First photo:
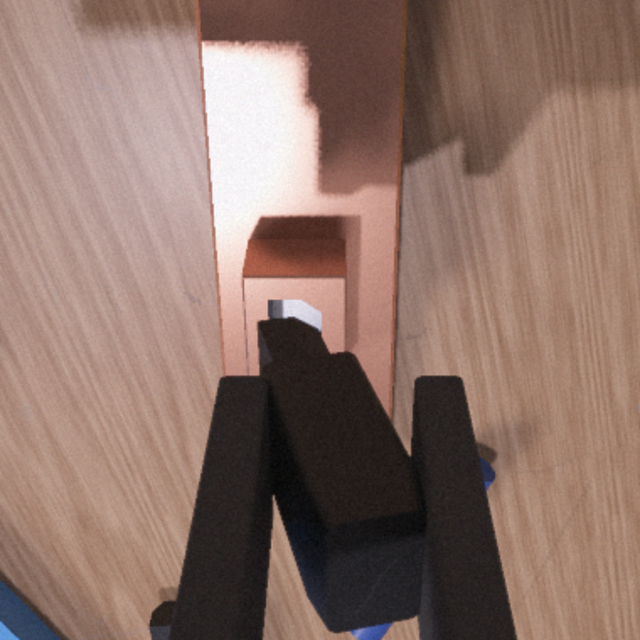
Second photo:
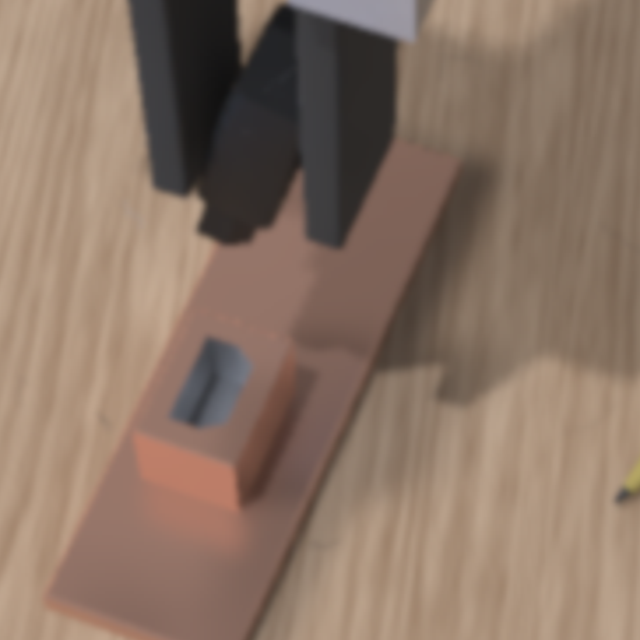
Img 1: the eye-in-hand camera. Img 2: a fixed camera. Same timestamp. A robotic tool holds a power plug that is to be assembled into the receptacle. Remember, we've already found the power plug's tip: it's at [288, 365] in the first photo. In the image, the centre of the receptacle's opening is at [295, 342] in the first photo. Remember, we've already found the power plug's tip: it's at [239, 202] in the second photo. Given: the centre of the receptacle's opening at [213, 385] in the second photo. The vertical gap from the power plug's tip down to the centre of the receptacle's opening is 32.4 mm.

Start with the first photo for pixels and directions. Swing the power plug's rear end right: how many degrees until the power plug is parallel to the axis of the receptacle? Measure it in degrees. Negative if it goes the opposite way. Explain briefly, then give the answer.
Tip at [288, 365]
30 mm back along its center line: [345, 499]
If it were straight, that would be at [278, 496]
The difference has a component of 67.6 px right
At about 8.72 px/mm, that's 67.6 / 8.72 = 7.8 mm
Its rear end leans asin(7.8 / 30) = 15° that way, so its tip points left
Answer: -15
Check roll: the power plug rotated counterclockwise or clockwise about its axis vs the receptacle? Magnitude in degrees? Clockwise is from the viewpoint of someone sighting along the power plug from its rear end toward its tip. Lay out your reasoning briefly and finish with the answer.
Across its tip, its midline runs from [258, 369] to [317, 361]
Matched to the receptacle, that would run from [258, 369] to [317, 361]
So it's rolled about 0°
Answer: 0°
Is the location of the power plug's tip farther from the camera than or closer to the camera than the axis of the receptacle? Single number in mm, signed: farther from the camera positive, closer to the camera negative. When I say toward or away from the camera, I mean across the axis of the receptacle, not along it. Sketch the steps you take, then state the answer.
The first photo: tip at [288, 365], receptacle at [295, 342]
The second photo: tip at [239, 202], receptacle at [213, 385]
Let g be the gap along the axis, d the offset away from the first photo's camera, and s the offset to the right in the first photo
s ≈ -0.8 mm
In the first photo it looks 3.2 mm out along the axis: 0.48 g + 0.88 d = 3.2
In the second photo it looks 26.4 mm out along the axis: 0.5 g - 0.72 d - 0.49 s = 26.4
Solving: g = 32.1 mm, d = -13.9 mm
Answer: -13.9
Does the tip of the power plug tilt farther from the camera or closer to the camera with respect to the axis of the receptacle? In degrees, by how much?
1° closer
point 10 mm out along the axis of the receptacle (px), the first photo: [293, 371]
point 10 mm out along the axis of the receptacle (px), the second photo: [209, 353]
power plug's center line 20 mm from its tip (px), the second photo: [264, 141]
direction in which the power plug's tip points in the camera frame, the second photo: [-0.17, 0.24, 0.96]
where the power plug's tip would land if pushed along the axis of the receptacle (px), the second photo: [249, 316]
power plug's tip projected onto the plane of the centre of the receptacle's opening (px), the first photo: [296, 267]
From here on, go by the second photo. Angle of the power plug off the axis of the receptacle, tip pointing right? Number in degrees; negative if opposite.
-12
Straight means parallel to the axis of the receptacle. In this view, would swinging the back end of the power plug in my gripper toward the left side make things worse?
No
